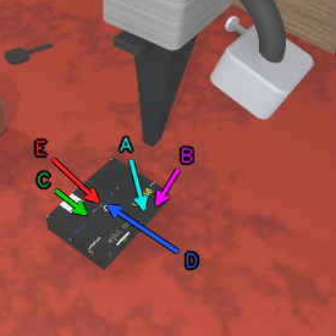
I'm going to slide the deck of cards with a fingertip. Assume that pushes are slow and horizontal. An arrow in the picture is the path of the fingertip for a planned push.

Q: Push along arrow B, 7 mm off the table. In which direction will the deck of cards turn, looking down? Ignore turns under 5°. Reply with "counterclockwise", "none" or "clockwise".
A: clockwise
